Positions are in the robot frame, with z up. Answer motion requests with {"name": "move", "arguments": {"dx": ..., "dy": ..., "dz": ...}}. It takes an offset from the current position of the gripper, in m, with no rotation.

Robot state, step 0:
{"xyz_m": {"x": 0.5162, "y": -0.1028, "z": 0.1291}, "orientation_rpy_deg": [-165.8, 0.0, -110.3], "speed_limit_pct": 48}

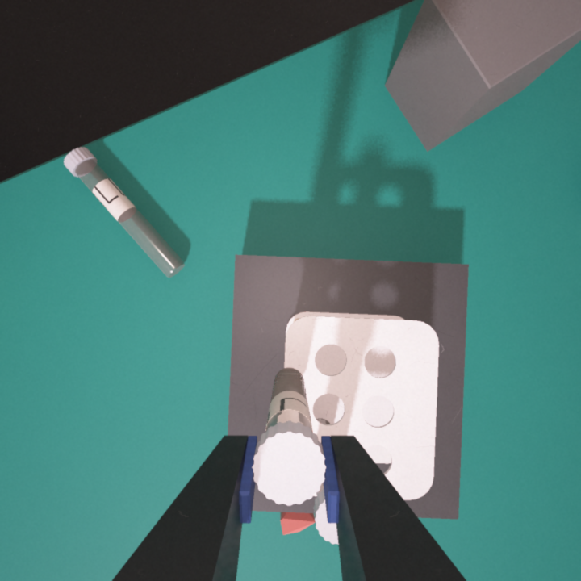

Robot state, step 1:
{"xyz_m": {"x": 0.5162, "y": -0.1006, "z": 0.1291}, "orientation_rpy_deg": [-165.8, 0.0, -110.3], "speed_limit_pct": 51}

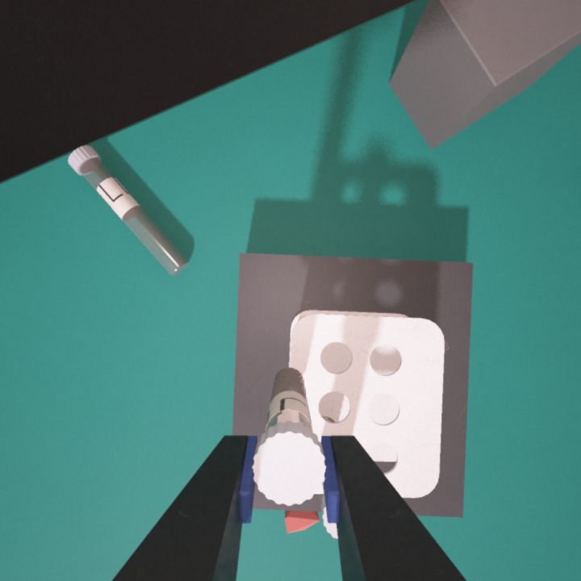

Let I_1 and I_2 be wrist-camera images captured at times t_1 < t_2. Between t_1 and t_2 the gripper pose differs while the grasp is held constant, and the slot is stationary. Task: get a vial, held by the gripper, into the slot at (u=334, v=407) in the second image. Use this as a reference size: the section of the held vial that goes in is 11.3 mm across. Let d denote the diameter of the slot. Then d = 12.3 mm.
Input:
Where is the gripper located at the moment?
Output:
{"x": 0.5162, "y": -0.1006, "z": 0.1291}
